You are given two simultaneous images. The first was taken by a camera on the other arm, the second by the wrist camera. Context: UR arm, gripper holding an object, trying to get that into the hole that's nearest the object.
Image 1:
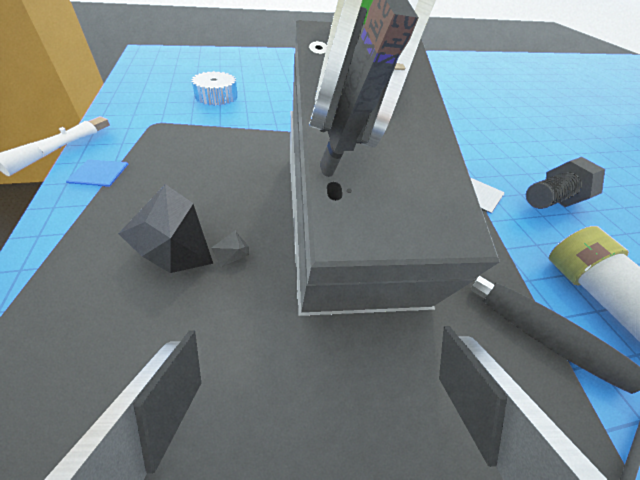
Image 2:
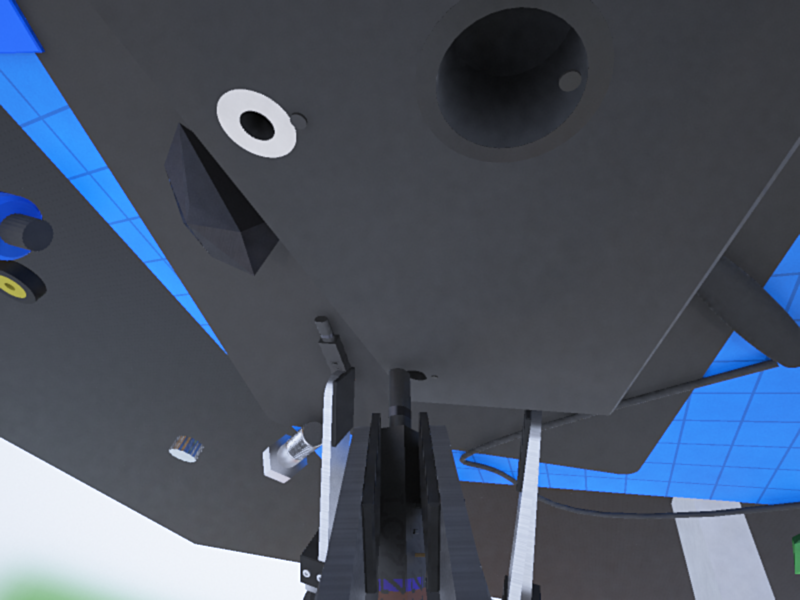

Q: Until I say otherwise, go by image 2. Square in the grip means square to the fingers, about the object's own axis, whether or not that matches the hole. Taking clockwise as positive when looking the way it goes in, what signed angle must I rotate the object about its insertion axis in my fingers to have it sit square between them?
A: 26°
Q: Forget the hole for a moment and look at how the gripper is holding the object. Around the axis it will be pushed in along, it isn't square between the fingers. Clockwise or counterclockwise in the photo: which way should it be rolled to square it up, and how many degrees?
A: clockwise, 26 degrees
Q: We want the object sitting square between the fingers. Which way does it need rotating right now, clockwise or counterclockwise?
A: It needs rotating clockwise, by 26°.
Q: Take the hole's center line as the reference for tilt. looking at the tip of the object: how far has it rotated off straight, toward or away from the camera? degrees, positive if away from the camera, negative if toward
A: +3°
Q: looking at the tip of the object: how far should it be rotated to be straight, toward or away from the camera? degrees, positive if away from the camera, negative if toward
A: -3°
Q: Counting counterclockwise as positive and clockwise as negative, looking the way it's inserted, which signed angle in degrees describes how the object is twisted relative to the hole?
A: 11°
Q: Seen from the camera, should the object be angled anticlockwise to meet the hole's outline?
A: No
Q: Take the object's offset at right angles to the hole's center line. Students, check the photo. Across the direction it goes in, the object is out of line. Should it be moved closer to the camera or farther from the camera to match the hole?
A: Farther
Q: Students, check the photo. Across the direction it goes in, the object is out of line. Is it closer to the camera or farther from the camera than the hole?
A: Closer
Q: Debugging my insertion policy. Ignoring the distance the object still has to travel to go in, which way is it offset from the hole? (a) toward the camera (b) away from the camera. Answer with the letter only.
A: a
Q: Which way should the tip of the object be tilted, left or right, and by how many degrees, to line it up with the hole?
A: Right, 9 degrees
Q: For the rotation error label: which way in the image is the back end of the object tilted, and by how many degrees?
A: Right, 9°
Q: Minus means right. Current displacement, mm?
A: 5.1 mm
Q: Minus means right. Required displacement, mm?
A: -5.1 mm
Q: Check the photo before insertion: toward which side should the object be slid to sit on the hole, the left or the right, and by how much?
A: The right, 5.1 mm
